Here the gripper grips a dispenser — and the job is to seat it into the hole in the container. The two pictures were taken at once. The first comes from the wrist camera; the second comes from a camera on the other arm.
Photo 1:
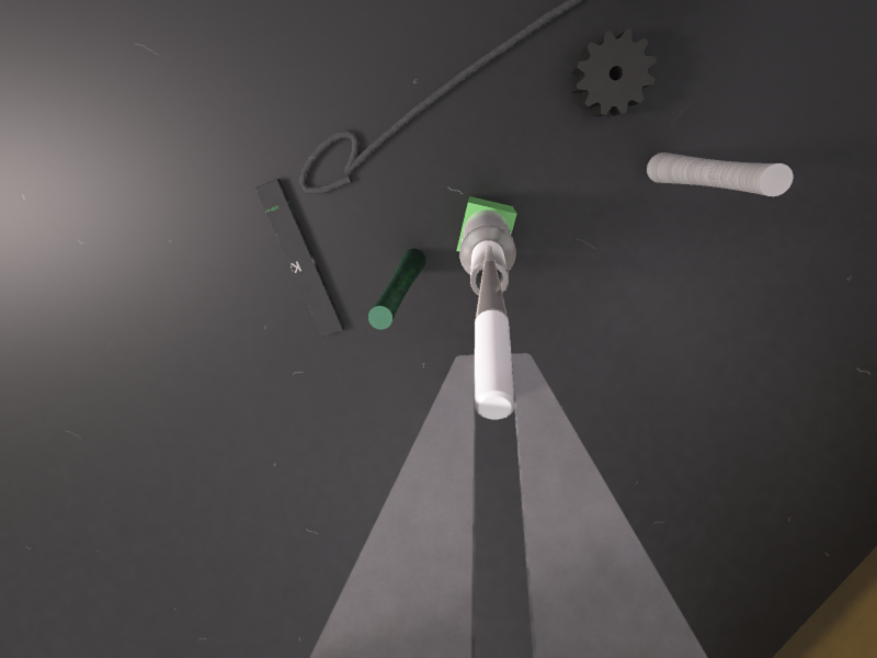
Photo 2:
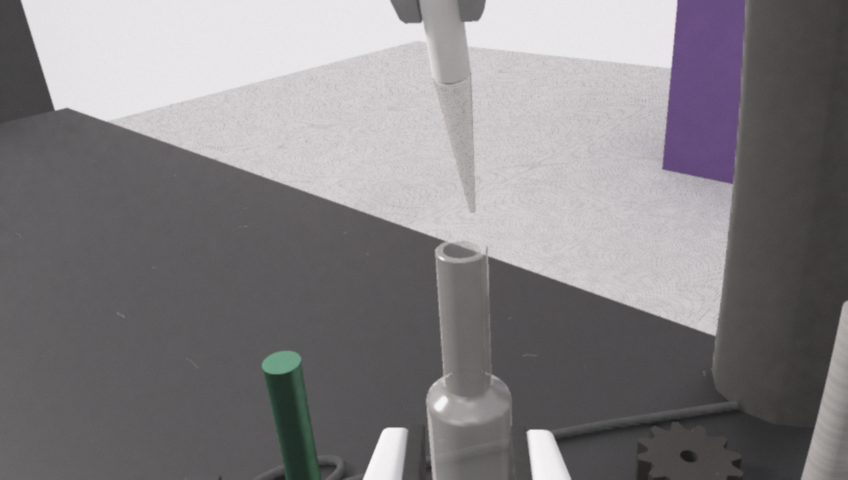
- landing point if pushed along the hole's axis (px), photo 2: (473, 228)
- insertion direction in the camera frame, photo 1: [0.08, -0.33, 0.94]
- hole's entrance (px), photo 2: (461, 249)

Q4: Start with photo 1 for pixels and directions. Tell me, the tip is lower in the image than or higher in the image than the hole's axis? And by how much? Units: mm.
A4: higher, 15.1 mm

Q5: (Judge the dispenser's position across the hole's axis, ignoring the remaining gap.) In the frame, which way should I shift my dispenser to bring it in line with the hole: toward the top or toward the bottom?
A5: bottom
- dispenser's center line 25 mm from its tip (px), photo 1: (490, 280)
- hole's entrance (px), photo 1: (489, 280)
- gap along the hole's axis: 6.5 mm
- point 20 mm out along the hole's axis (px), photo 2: (458, 189)
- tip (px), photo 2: (472, 210)
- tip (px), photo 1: (489, 247)

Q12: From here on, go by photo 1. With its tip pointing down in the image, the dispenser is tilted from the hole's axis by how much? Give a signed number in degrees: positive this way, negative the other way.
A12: -18

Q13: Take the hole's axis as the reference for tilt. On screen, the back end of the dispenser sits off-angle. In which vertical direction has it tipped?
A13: Down
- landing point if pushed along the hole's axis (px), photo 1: (488, 244)
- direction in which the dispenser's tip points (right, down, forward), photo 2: [0.16, 0.72, 0.68]
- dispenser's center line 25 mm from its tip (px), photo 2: (463, 149)
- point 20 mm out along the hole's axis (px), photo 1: (490, 292)

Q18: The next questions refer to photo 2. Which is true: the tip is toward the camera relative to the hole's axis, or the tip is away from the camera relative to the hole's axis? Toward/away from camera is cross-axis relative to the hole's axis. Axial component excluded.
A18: away

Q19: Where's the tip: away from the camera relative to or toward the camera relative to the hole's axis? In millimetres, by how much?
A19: away, 14.5 mm

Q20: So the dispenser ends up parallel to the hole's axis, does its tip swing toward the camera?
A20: yes

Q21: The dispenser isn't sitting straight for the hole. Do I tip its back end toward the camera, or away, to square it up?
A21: Away

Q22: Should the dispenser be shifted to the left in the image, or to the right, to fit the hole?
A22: It should be shifted to the left.

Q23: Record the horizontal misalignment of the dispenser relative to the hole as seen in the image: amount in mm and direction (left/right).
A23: 4.1 mm right
